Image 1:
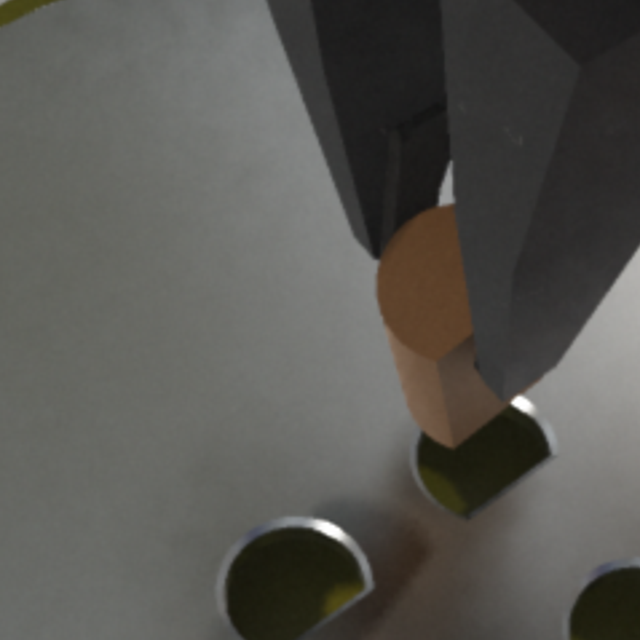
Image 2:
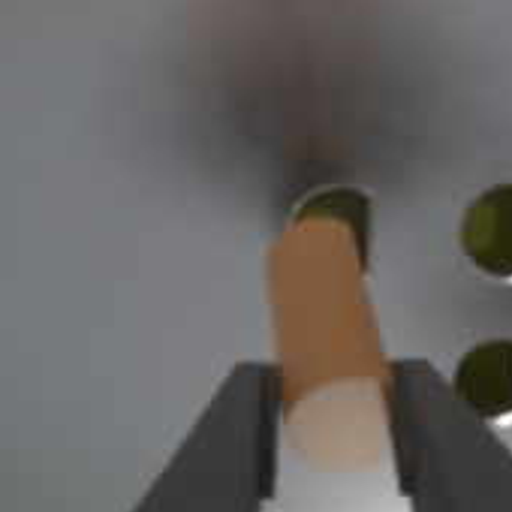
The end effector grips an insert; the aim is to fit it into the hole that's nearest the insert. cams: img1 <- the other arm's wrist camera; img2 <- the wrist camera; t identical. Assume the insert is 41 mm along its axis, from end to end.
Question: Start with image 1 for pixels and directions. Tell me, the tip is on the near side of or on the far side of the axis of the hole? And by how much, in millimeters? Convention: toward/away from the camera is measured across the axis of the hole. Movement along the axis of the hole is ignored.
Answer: 3.5 mm to the far side
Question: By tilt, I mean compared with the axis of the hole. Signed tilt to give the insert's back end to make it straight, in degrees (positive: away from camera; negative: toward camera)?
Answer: +13°
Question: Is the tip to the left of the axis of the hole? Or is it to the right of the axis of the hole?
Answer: left
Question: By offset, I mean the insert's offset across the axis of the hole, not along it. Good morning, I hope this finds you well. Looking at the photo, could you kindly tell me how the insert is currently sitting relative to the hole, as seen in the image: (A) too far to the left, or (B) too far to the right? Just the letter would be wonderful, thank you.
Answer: A
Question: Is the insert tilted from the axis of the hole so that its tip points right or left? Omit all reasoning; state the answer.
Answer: right
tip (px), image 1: (473, 382)
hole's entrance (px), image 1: (484, 454)
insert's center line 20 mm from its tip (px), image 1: (467, 338)
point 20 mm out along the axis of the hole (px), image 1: (495, 388)
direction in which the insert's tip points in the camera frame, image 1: [0.06, 0.20, 0.98]
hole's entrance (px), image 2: (340, 237)
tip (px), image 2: (318, 263)
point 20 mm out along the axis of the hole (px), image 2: (345, 278)
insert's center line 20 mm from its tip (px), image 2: (333, 335)
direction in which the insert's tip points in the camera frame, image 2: [-0.05, -0.60, 0.80]
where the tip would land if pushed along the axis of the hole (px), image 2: (316, 235)
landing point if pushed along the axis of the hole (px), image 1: (466, 429)
